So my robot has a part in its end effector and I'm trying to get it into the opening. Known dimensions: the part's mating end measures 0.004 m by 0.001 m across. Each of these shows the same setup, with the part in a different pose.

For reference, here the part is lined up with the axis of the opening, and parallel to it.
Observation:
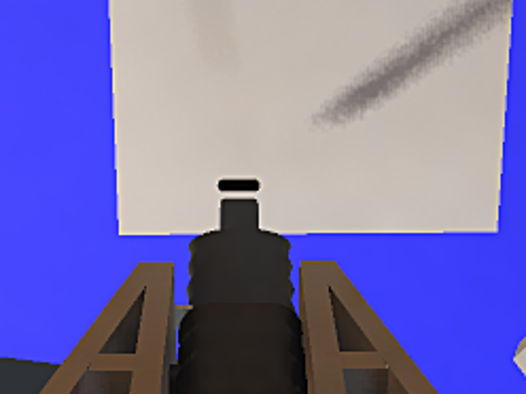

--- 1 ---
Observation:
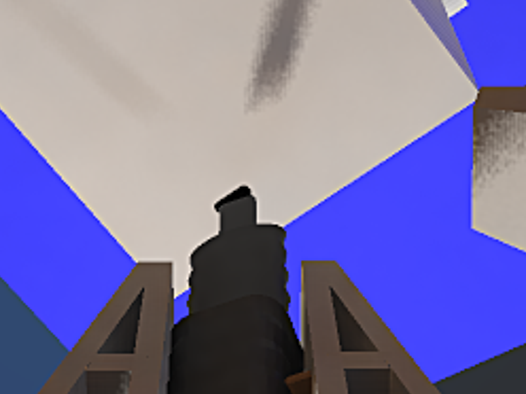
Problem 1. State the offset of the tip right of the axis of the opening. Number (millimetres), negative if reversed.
+0.6
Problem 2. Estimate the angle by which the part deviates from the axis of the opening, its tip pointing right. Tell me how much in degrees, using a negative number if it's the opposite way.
0
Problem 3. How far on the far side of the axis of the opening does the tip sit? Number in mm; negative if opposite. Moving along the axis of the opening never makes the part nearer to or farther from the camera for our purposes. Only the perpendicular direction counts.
-1.3
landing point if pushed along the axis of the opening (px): (237, 189)
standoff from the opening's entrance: 3.4 mm

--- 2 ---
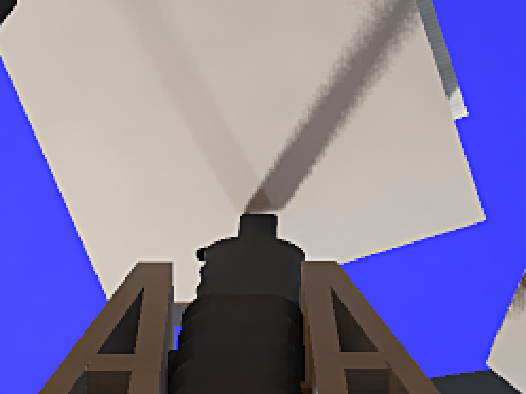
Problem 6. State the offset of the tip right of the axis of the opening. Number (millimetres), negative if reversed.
+4.6
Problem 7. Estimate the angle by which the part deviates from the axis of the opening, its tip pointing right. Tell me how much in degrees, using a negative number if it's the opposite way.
+4
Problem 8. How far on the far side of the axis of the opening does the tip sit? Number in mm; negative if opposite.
-4.1
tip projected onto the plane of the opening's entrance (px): (258, 216)
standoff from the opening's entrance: 0.3 mm

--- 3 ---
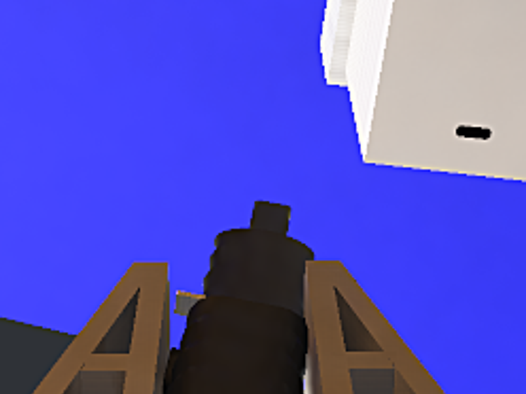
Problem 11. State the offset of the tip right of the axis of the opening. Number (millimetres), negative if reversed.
-24.4
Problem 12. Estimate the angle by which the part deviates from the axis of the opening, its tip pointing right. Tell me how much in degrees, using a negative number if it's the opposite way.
+6
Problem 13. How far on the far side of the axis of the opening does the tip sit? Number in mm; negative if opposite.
-11.7
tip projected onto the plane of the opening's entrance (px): (266, 92)
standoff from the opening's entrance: 29.7 mm

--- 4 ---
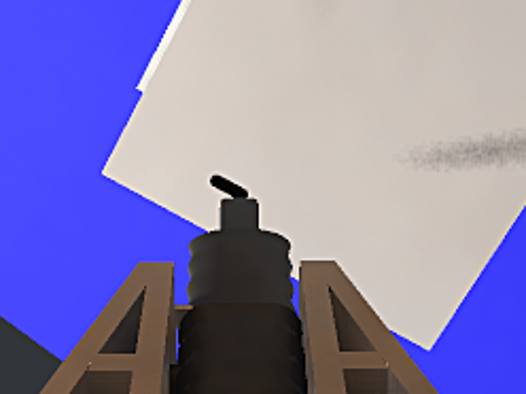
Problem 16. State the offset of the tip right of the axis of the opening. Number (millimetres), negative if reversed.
+1.6
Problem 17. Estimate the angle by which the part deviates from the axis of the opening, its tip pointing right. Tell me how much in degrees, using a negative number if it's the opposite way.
-10
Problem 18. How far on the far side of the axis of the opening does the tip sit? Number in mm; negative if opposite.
-1.6
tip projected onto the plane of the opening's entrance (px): (247, 180)
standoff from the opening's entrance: 5.7 mm

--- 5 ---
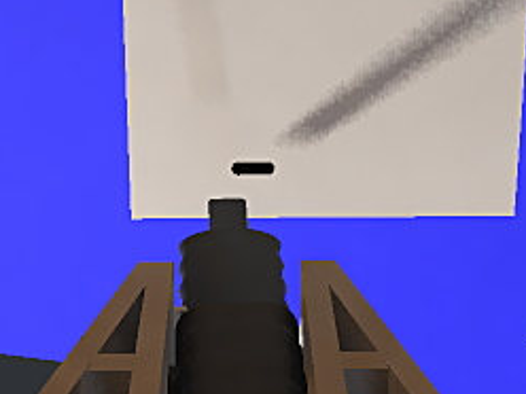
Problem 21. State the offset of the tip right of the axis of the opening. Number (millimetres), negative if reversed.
-2.8
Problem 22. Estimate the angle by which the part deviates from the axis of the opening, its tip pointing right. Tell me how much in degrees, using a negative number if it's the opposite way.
-2
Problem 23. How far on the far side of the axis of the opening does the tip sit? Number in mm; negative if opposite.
+2.5
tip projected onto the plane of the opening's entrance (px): (227, 189)
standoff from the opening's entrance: 2.9 mm

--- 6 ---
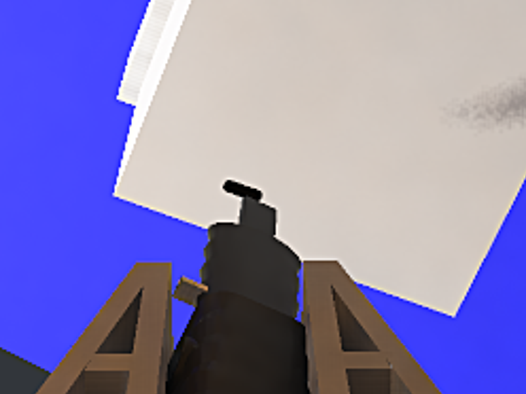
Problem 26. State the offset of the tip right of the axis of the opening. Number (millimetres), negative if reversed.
+1.9
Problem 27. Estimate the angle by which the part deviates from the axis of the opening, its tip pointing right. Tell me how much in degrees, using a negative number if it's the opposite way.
+2
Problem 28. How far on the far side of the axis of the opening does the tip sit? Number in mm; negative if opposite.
-2.1
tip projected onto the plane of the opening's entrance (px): (260, 174)
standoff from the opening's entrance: 7.3 mm

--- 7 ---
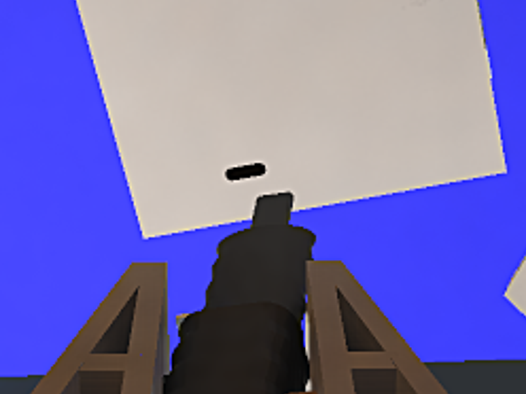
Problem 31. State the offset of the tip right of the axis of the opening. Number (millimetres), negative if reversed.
+3.3
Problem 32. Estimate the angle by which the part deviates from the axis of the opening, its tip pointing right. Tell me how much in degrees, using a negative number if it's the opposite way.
+5
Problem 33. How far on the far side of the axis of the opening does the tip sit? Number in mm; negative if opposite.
-1.4
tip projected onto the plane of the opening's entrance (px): (275, 161)
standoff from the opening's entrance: 8.3 mm
